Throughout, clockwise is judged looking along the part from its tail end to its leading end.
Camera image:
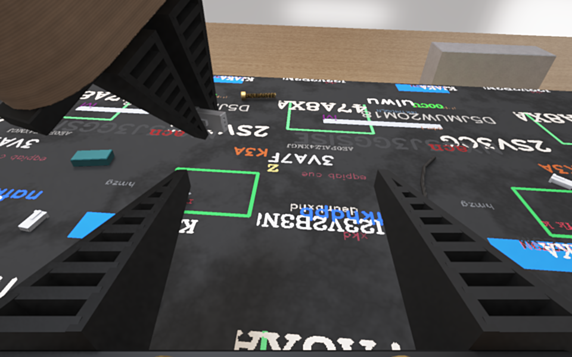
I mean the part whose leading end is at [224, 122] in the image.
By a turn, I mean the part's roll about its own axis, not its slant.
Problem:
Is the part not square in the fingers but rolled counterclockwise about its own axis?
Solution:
yes
